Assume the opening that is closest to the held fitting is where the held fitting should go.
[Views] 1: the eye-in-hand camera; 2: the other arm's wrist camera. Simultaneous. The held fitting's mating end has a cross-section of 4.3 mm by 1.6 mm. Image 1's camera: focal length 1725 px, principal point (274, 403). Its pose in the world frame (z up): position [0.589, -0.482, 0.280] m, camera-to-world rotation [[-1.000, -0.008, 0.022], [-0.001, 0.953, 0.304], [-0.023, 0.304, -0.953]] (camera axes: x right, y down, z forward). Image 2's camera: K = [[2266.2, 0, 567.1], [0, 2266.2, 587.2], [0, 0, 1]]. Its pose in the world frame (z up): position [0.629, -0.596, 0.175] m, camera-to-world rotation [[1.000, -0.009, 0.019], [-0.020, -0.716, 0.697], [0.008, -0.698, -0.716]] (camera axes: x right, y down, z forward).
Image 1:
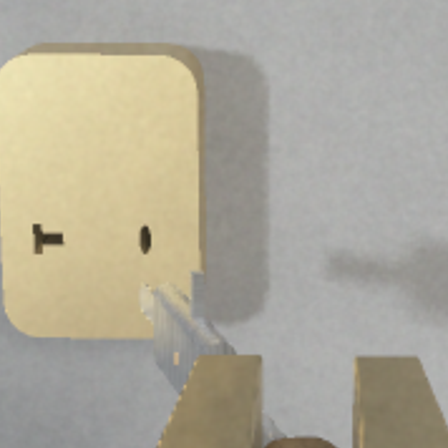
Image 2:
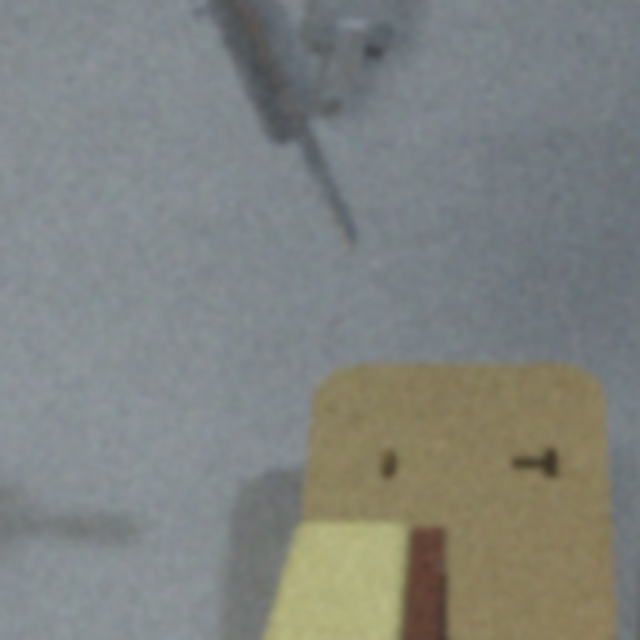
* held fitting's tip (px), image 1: (144, 297)
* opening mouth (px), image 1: (145, 239)
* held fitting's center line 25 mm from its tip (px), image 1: (183, 346)
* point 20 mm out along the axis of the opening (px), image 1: (132, 269)
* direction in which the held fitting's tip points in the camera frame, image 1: [-0.27, -0.31, 0.91]
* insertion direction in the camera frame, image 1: [0.02, -0.30, 0.95]
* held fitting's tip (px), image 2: (350, 238)
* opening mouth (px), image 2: (388, 463)
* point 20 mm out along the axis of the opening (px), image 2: (378, 311)
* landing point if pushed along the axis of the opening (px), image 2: (366, 447)
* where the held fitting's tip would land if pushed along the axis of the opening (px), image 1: (160, 255)
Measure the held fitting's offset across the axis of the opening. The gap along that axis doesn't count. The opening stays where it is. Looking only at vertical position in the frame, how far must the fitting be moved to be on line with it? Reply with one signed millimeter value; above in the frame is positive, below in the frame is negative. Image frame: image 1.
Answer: +3 mm
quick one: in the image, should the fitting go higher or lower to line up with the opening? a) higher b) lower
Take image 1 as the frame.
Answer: a
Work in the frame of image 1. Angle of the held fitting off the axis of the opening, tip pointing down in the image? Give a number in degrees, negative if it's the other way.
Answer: -1
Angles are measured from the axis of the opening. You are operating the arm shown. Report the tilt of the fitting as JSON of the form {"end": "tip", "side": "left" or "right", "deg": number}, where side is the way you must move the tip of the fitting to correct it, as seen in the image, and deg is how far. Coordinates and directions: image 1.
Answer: {"end": "tip", "side": "right", "deg": 17}
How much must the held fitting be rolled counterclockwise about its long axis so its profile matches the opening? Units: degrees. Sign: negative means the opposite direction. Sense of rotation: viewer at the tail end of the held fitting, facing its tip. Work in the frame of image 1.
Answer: 0
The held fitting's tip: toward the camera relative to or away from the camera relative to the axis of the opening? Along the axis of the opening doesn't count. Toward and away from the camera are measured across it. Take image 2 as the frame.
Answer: away
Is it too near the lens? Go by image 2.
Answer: No
